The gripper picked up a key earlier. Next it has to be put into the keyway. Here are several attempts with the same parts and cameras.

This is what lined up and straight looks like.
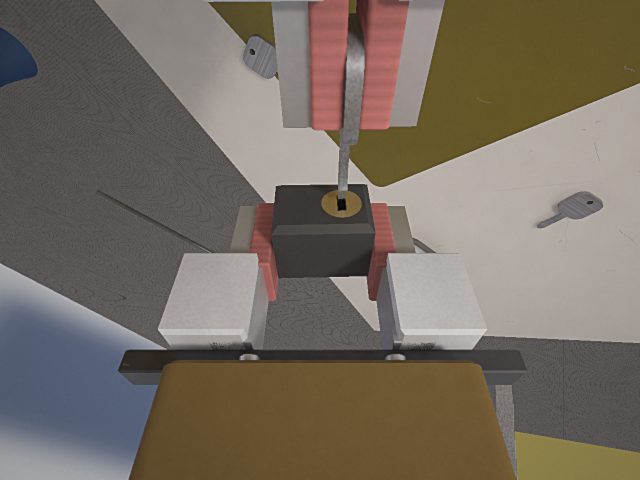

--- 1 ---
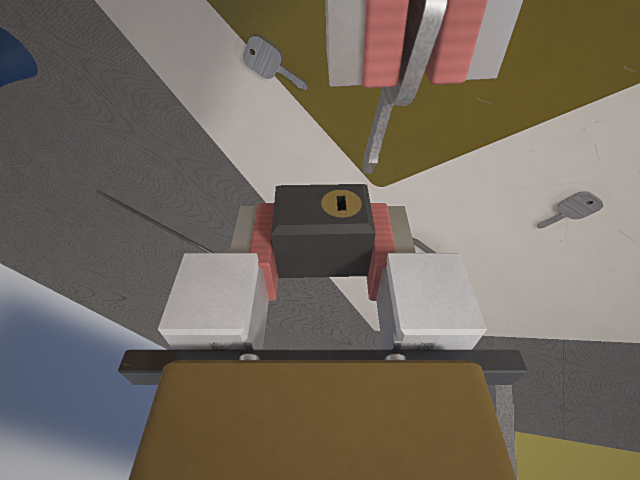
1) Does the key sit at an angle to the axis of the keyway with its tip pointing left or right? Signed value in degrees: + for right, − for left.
-8
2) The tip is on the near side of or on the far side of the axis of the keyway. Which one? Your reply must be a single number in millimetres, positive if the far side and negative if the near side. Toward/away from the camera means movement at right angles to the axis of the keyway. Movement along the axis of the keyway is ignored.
-1.3
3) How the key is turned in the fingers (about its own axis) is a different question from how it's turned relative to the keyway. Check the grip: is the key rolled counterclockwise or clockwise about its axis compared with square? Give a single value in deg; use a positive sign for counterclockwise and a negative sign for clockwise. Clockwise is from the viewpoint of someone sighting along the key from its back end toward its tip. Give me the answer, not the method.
0
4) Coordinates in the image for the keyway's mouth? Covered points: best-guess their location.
(341, 203)
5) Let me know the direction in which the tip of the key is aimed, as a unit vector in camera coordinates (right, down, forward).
[-0.13, 0.64, 0.75]

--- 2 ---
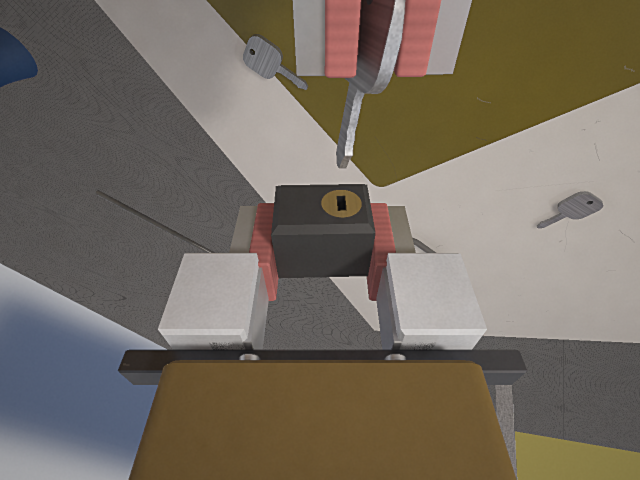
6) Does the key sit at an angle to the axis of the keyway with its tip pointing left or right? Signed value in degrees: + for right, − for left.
-8
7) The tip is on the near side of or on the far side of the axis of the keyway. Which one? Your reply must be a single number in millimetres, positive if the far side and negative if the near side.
4.3
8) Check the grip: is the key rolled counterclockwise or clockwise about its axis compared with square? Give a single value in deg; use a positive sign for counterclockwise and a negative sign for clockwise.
17
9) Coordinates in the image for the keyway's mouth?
(341, 203)
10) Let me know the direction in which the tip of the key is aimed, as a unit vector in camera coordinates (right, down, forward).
[-0.15, 0.76, 0.63]
